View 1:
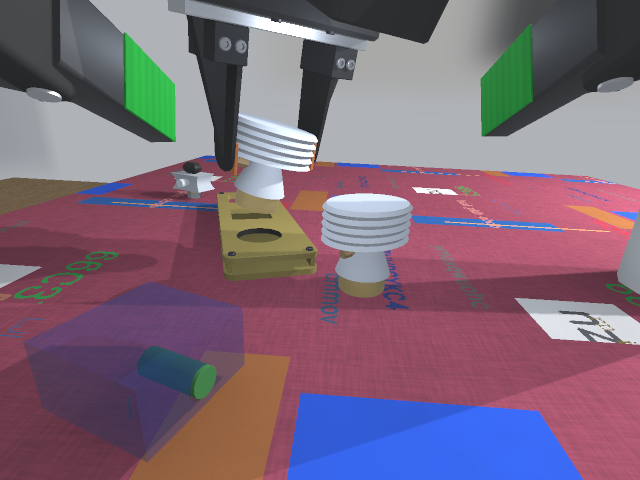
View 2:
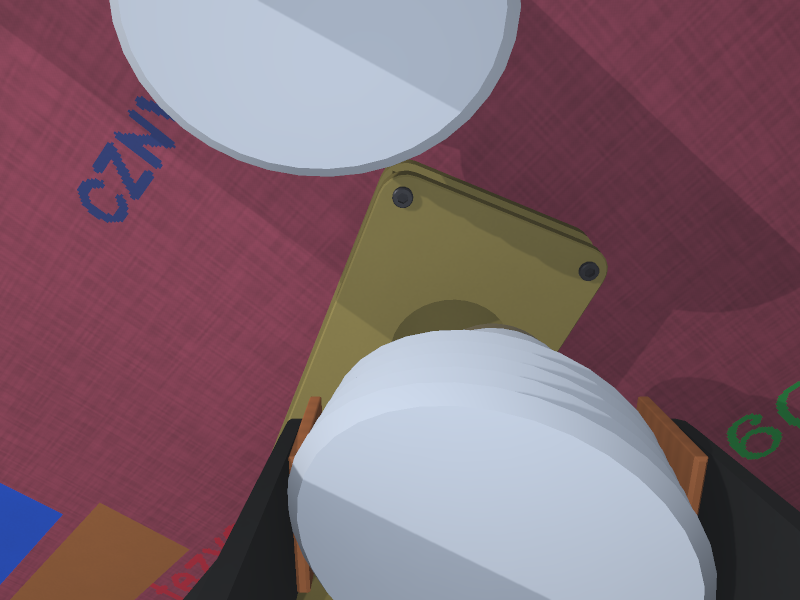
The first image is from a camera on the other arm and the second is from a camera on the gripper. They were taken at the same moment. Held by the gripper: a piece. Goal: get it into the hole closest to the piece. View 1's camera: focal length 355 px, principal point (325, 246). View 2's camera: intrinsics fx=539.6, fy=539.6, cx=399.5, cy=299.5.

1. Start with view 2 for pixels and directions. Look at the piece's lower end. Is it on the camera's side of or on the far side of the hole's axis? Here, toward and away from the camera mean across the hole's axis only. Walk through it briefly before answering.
View 2: leading end at (493, 381), hole at (450, 352)
View 1: leading end at (255, 205), hole at (259, 234)
Let g be the gap along the axis, d the offset away from view 2's camera, and s the offset to the right in view 2
s ≈ 8.9 mm
In view 2 it looks 7.8 mm out along the axis: 0.56 g + 0.83 d - 0.04 s = 7.8
In view 1 it looks 20.0 mm out along the axis: 0.95 g + 0.24 d - 0.21 s = 20.0
Solving: g = 24.8 mm, d = -6.9 mm
Answer: camera's side

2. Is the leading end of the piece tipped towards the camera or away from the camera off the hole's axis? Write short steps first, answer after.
If it were straight, the piece would be seen about 38° from end-on
It's seen about 25° from end-on
Its tail end leans 38 - 25 = 13° towards the camera, so its leading end points away from the camera
Answer: away

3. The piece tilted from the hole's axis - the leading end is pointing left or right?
right
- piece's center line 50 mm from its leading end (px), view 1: (273, 132)
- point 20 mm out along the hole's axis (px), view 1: (258, 208)
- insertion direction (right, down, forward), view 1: [-0.05, 0.94, 0.35]
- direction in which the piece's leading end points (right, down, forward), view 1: [-0.30, 0.88, 0.37]
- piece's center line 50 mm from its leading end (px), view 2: (491, 538)
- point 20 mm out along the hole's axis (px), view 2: (457, 399)
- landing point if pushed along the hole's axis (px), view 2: (479, 325)
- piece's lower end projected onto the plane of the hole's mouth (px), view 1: (256, 240)

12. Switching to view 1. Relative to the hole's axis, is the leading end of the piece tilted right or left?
left

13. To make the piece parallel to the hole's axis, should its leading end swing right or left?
right
